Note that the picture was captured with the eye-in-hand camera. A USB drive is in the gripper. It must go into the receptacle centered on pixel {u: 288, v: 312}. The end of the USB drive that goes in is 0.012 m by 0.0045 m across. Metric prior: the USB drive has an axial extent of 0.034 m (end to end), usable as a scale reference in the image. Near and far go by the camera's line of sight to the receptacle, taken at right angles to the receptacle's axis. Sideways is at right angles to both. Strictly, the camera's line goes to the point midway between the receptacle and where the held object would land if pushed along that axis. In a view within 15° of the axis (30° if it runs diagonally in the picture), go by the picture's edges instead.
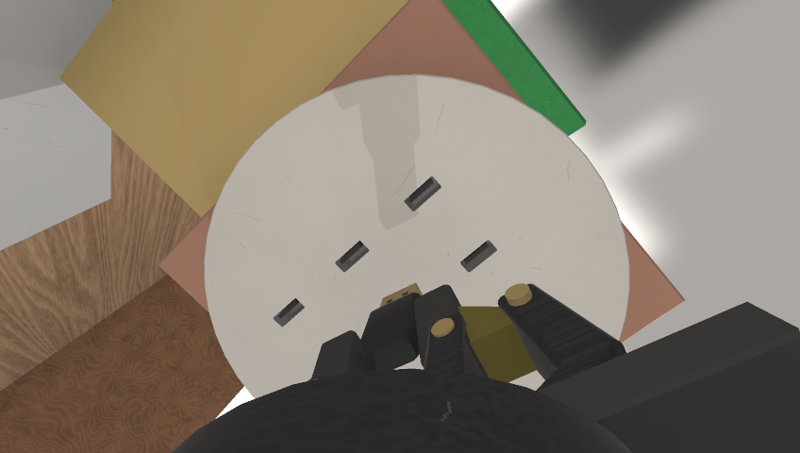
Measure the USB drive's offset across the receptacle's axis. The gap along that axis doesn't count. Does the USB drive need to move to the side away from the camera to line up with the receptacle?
Yes

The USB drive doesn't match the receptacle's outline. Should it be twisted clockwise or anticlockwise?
anticlockwise

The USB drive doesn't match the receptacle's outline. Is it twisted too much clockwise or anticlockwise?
clockwise

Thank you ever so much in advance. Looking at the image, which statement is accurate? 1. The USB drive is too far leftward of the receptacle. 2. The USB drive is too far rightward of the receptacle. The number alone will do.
2

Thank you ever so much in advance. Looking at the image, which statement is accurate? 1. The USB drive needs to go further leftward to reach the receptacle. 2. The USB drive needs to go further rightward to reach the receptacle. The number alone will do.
1

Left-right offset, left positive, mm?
-31 mm
